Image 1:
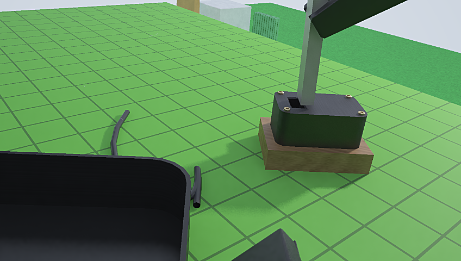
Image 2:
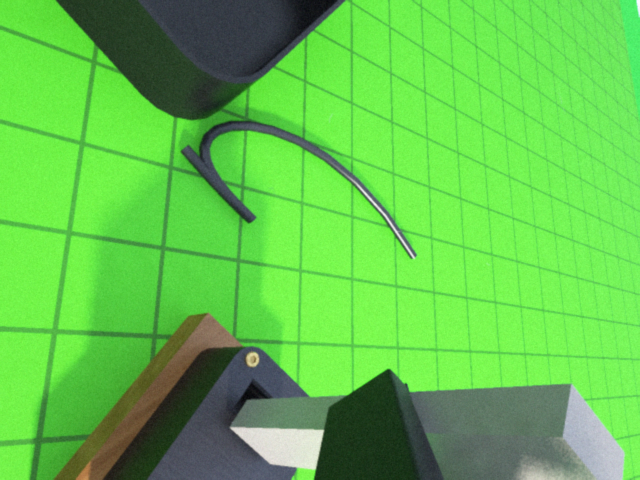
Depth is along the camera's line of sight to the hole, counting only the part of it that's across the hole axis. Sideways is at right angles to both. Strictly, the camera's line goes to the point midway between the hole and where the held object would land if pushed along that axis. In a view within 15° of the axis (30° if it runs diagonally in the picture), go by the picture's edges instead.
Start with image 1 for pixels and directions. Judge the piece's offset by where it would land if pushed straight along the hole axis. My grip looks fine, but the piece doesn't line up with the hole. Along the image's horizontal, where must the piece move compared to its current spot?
To the left of it.
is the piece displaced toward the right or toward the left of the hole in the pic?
toward the right
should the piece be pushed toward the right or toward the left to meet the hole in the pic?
toward the left
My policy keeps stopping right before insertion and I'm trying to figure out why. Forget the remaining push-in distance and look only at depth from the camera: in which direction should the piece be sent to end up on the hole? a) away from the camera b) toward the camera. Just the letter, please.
b
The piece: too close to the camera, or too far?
Too far
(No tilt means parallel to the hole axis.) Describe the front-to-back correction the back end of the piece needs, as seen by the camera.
Leaning away from the camera
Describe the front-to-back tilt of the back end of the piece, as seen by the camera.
Leaning toward the camera
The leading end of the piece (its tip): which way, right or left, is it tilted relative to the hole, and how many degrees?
Right, 2°
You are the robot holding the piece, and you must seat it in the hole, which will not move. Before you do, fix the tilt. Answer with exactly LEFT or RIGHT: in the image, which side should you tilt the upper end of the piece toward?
RIGHT
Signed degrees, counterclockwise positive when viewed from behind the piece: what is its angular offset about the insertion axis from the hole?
-2
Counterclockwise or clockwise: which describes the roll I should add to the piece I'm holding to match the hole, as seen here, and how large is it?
Counterclockwise, 2°.
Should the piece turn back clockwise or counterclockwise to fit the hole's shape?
counterclockwise
